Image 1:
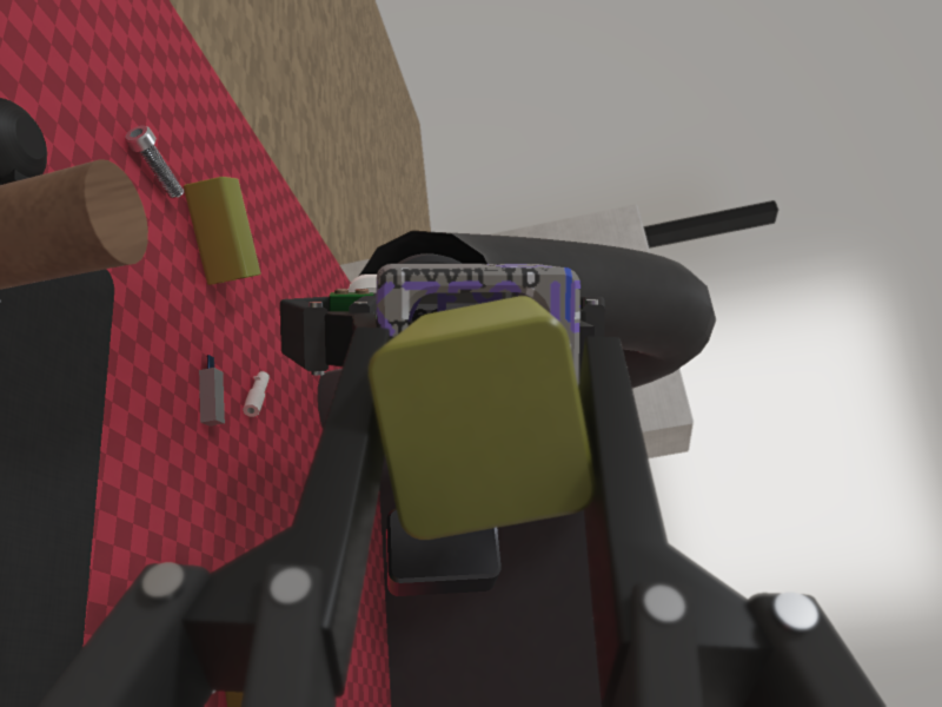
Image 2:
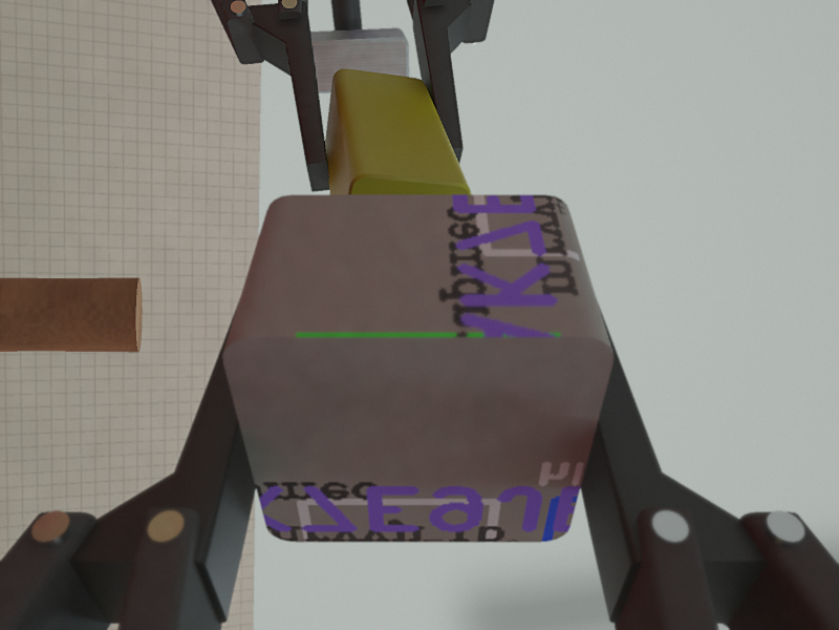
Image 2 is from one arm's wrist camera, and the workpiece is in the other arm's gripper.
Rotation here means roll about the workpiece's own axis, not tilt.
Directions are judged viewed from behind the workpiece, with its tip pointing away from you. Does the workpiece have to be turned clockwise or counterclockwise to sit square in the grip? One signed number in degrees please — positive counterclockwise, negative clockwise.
-13
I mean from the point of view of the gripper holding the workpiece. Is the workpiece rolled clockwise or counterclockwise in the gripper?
counterclockwise
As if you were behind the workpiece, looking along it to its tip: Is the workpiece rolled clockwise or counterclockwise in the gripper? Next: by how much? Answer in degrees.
13° counterclockwise
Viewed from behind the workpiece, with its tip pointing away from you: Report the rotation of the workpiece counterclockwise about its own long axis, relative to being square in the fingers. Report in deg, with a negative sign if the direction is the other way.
13
